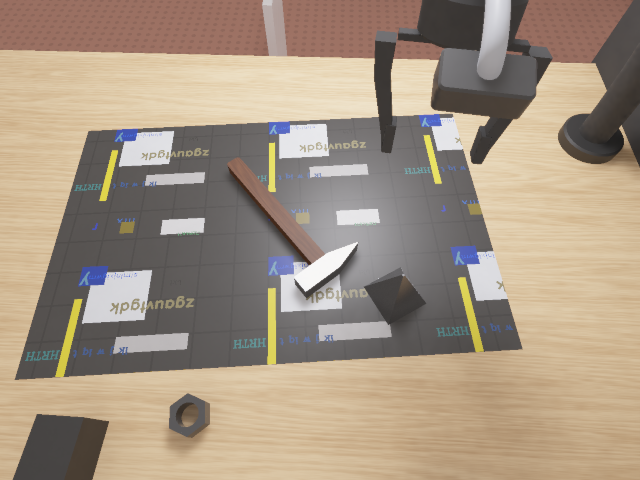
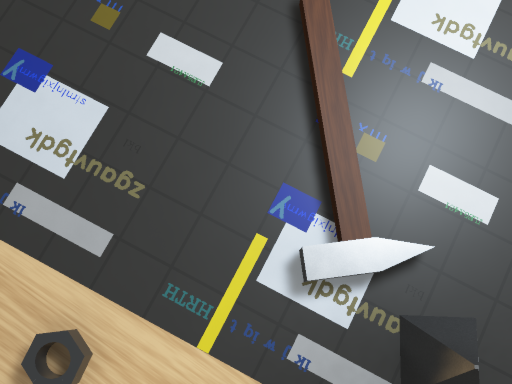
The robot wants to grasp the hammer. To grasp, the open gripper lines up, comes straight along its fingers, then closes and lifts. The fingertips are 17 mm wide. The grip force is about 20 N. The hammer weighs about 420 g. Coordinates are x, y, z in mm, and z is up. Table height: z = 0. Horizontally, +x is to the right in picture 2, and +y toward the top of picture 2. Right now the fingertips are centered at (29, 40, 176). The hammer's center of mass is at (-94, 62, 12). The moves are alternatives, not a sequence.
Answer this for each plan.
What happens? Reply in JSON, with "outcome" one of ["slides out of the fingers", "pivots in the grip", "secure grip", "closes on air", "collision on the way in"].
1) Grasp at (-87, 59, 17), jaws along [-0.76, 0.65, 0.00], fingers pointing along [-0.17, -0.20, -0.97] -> {"outcome": "slides out of the fingers"}
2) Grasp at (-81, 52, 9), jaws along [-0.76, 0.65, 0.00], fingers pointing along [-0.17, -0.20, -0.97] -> {"outcome": "collision on the way in"}
